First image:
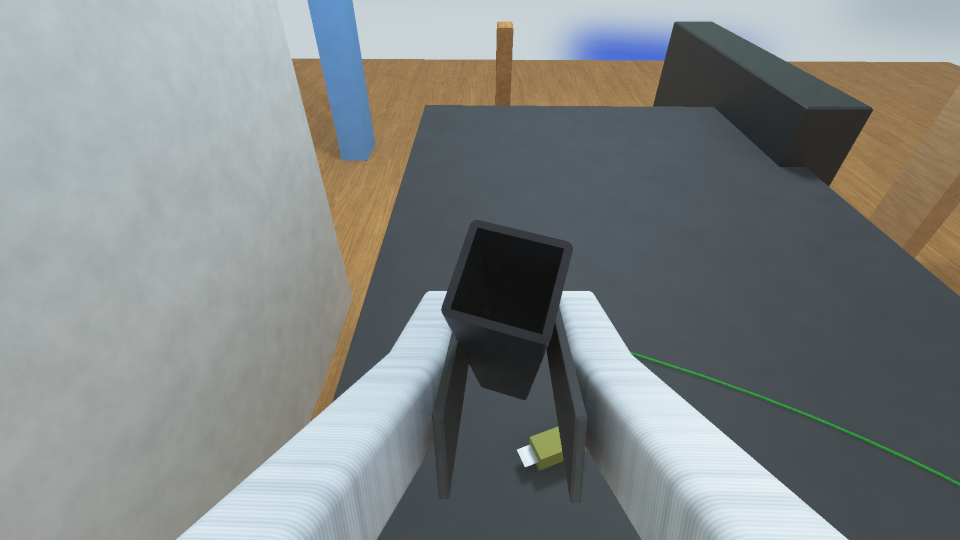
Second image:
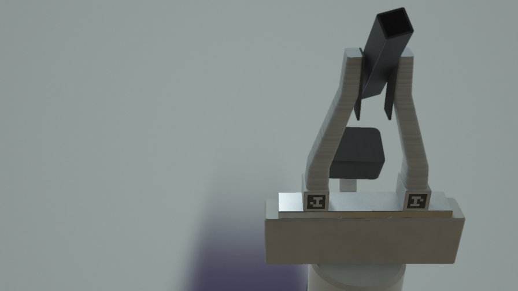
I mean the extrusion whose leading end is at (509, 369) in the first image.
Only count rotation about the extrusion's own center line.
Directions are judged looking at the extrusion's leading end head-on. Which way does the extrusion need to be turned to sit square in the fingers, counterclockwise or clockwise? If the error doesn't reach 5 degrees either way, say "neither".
clockwise

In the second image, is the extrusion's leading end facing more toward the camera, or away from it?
toward

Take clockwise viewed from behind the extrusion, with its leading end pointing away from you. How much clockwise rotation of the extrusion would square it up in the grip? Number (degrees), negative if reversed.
-16

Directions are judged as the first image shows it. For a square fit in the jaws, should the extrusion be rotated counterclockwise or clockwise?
counterclockwise

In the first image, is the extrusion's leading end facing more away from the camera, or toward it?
away
